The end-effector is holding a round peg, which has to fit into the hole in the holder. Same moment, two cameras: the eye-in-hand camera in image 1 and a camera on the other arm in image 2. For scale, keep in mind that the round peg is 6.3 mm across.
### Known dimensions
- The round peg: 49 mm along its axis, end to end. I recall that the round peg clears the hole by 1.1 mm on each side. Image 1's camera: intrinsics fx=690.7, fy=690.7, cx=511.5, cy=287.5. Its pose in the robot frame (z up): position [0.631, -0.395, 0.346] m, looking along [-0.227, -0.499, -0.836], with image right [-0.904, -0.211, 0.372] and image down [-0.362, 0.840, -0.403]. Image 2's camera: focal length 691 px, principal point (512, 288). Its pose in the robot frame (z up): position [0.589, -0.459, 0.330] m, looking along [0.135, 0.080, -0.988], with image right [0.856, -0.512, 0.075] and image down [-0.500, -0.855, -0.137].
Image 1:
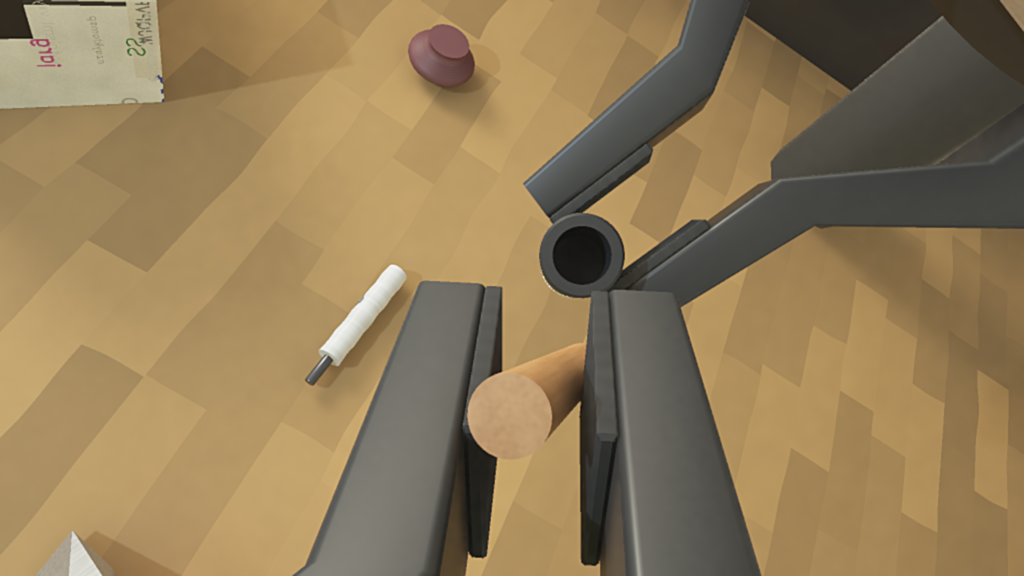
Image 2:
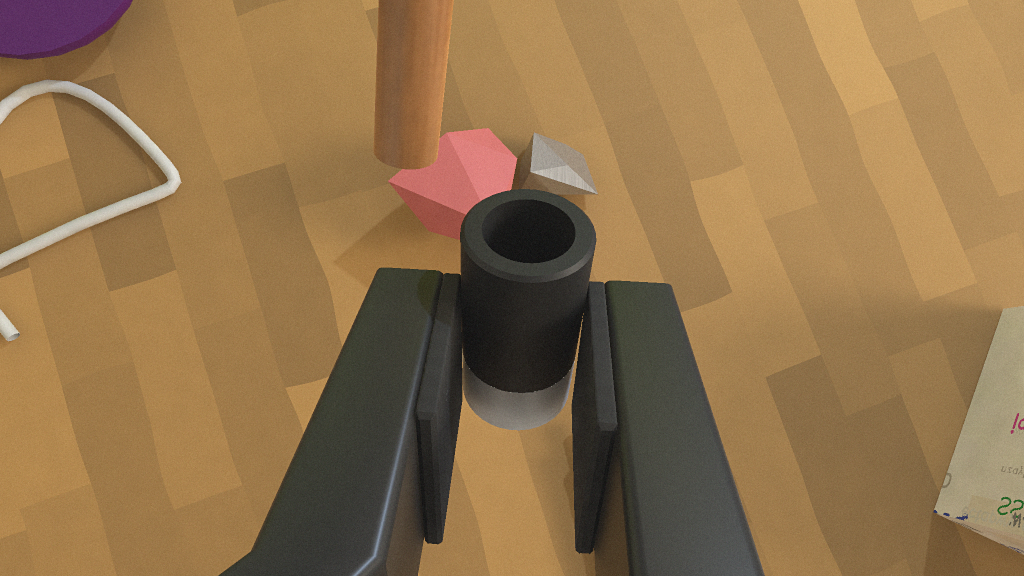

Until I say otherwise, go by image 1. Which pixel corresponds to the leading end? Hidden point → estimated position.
(581, 365)
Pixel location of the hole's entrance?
(582, 255)
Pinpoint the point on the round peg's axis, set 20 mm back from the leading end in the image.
(562, 378)
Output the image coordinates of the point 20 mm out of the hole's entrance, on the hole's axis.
(591, 244)
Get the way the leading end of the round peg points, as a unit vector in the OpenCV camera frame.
[0.21, 0.03, 0.98]
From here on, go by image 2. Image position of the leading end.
(405, 152)
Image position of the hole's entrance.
(528, 229)
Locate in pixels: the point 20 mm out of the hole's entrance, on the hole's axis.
(546, 13)
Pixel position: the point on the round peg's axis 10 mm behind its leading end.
(412, 53)
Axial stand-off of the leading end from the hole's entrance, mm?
1 mm
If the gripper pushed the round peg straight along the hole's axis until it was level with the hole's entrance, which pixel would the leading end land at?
(406, 157)
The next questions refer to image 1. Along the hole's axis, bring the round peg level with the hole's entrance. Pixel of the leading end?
(581, 364)
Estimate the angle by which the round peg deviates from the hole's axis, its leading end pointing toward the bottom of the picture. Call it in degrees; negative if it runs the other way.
1
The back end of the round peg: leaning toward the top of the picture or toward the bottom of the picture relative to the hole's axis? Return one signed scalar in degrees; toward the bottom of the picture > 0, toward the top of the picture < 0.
-1
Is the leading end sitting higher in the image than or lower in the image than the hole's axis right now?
lower
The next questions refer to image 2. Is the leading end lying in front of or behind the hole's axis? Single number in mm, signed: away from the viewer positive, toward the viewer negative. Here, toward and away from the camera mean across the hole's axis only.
11
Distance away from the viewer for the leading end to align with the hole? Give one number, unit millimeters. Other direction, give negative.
-11
